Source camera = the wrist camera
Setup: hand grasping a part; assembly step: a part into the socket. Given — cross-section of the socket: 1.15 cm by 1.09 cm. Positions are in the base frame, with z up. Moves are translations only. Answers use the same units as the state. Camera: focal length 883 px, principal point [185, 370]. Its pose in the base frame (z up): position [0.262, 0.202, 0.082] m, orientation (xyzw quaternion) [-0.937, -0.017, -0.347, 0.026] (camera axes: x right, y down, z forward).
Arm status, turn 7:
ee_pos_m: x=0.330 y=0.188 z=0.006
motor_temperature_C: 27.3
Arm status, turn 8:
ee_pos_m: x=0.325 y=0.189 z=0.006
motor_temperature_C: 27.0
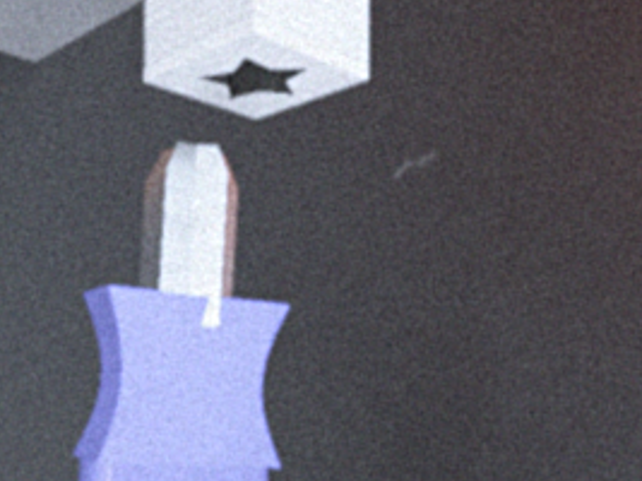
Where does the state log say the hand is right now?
x=0.325 y=0.189 z=0.006
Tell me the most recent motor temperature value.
27.0 C
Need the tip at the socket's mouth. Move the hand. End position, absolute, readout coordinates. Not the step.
x=0.328 y=0.196 z=0.012
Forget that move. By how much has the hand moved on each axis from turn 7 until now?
x=-0.005 y=0.001 z=0.000
